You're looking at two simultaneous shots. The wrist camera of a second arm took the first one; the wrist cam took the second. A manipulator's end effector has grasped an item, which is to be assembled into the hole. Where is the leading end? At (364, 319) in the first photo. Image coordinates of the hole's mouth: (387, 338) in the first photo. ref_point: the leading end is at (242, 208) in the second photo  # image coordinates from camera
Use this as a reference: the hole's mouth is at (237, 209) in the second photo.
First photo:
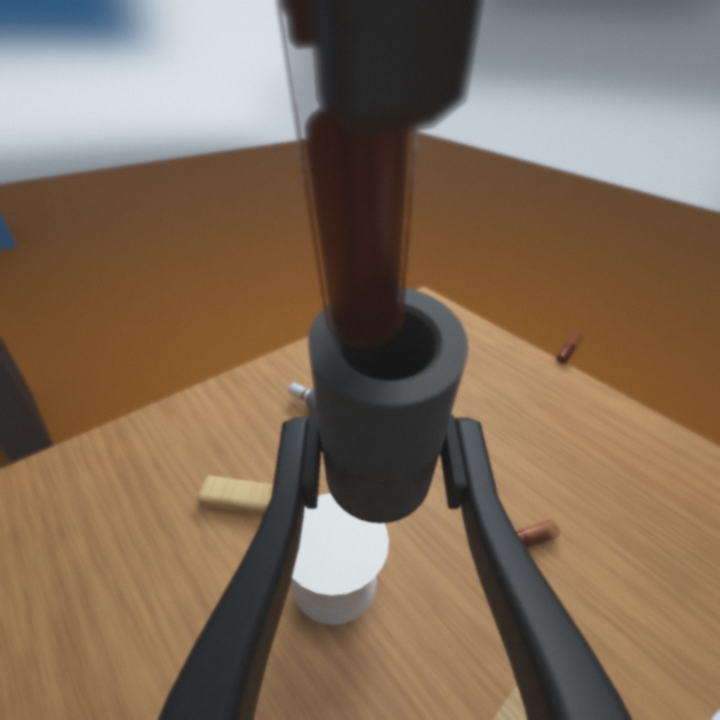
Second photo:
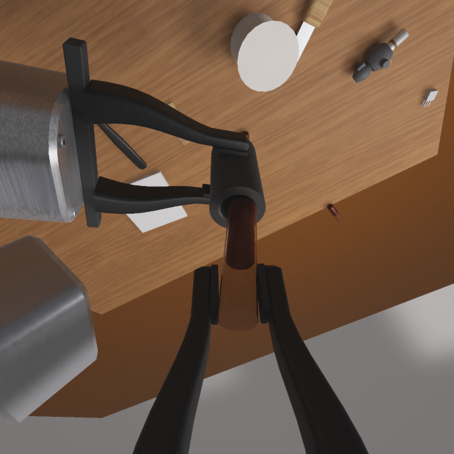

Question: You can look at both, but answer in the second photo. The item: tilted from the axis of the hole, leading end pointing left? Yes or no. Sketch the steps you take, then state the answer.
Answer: Leading end at (242, 208)
50 mm back along its center line: (237, 311)
If it were straight, that would be at (253, 317)
The difference has a component of 14.7 px left
At about 3.41 px/mm, that's 14.7 / 3.41 = 4.3 mm
Its tail end leans asin(4.3 / 50) = 5° that way, so its leading end points right
Answer: no

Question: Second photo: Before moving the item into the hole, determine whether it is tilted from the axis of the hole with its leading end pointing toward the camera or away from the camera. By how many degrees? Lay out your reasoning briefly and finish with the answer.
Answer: If it were straight, the item would be seen about 40° from end-on
It's seen about 37° from end-on
Its tail end leans 40 - 37 = 3° toward the camera, so its leading end points away from the camera
Answer: away, 3°

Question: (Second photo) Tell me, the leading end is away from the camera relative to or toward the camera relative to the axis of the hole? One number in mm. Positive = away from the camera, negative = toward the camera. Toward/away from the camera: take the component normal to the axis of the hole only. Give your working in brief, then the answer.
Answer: The second photo: leading end at (242, 208), hole at (237, 209)
The first photo: leading end at (364, 319), hole at (387, 338)
Let g be the gap along the axis, d the offset away from the second photo's camera, and s the offset to the right in the second photo
s ≈ 2.2 mm
In the second photo it looks -0.4 mm out along the axis: 0.65 g + 0.76 d - 0.01 s = -0.4
In the first photo it looks -3.7 mm across the axis (right is positive): 0.91 d - 0.41 s = -3.7
Solving: g = 3.0 mm, d = -3.1 mm
Answer: -3.1
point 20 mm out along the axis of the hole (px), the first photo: (395, 226)
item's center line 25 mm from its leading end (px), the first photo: (358, 170)
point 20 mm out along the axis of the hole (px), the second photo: (240, 243)
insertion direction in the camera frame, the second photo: [-0.02, -0.69, 0.72]
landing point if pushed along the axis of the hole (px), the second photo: (242, 203)
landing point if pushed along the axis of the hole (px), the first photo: (364, 333)
